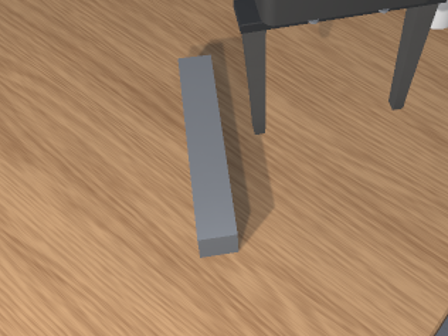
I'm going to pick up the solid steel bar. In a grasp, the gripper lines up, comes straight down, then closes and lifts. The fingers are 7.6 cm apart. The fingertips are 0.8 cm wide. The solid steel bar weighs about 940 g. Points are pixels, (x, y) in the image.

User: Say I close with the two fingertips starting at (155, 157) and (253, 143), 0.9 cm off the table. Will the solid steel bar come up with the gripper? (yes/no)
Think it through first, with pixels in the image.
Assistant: Way in: clear.
The fingers overlap it by 1.7 cm from their tips.
Width at the pads: 2.7 cm
Once gripped, the pads press on it head-on.
Weight: about 940 g
Center of mass: (205, 147), 0.1 cm horizontally from the middle of where it's gripped
The pads can hold that.
Answer: yes
